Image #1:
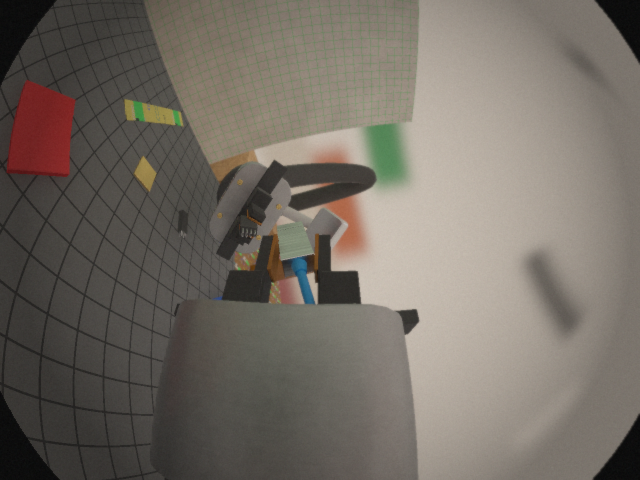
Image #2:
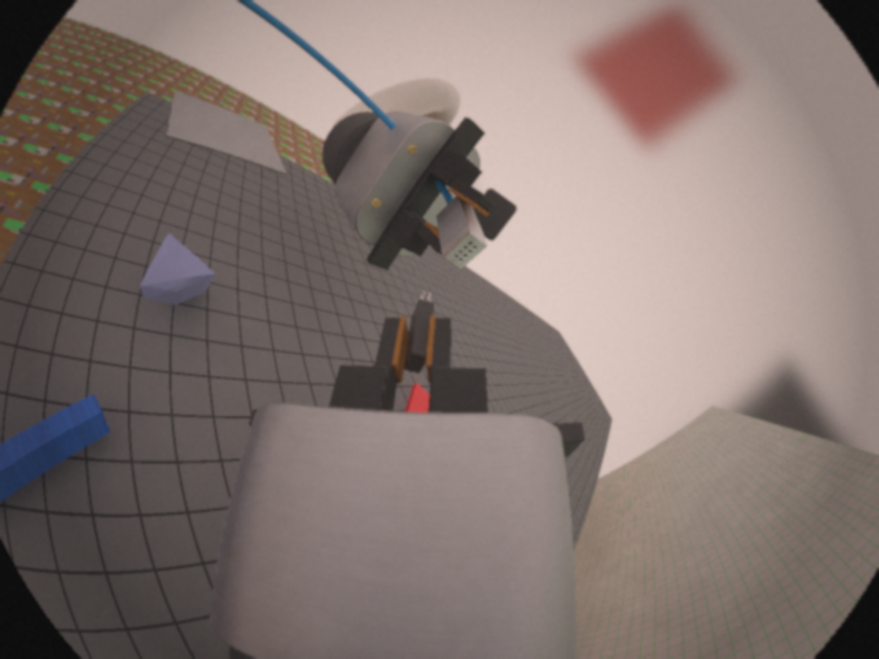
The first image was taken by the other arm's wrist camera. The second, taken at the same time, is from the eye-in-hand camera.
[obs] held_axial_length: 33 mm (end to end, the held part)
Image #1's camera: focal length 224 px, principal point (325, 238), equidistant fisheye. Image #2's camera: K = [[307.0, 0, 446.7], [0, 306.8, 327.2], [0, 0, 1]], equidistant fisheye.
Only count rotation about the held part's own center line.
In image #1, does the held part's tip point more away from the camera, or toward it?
Toward
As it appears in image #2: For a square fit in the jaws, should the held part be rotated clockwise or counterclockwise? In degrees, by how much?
Counterclockwise, 23°
